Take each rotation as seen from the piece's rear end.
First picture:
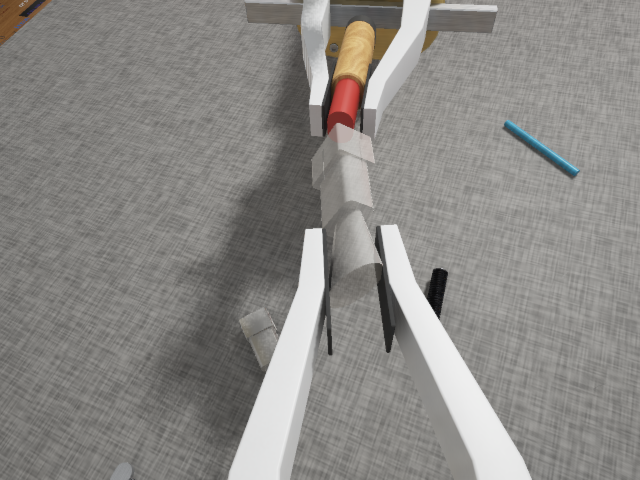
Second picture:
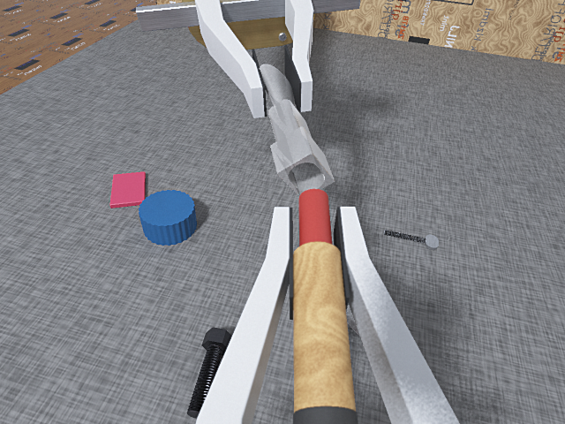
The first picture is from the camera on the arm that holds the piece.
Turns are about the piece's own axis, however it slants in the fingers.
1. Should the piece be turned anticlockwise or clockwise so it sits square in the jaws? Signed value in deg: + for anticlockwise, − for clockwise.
30.8
